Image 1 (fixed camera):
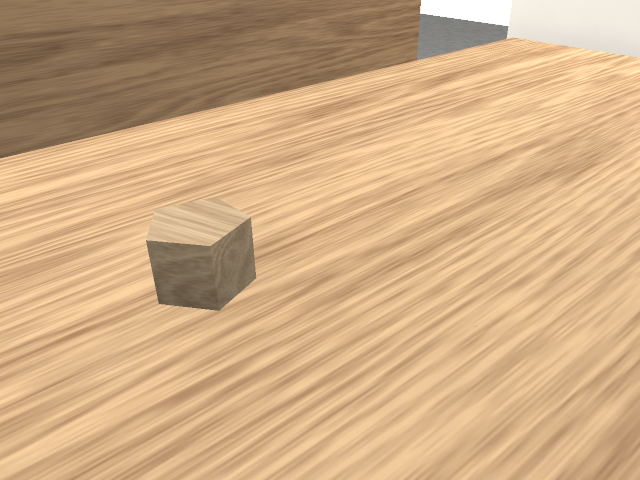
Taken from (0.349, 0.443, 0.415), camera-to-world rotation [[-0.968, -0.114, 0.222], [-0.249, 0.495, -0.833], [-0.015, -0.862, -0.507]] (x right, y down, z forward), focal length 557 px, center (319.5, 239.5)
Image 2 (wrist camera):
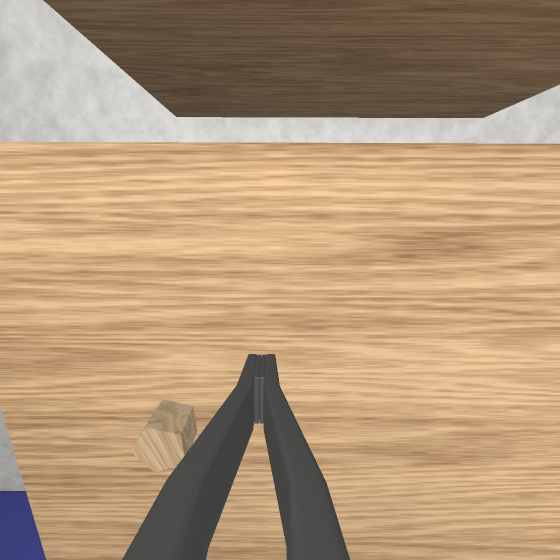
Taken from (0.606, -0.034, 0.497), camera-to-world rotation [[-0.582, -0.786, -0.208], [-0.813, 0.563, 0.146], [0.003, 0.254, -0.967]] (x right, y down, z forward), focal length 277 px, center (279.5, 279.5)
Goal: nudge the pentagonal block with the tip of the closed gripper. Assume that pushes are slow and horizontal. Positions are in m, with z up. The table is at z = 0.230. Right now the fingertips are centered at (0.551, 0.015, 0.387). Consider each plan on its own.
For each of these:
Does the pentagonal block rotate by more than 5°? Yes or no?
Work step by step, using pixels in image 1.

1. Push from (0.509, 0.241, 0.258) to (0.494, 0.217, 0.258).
Center of mass: (200, 252)
Path: (119, 273) to (169, 252)
The line of the push goes through the center of mass.
That leaves almost no lever to turn it.
Answer: No

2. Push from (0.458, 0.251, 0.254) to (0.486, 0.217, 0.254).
Center of mass: (200, 252)
Path: (204, 307) to (183, 261)
Looking along the push, its line passes 0.012 m left of the center of mass.
Pushing on the left turns it clockwise.
Answer: Yes
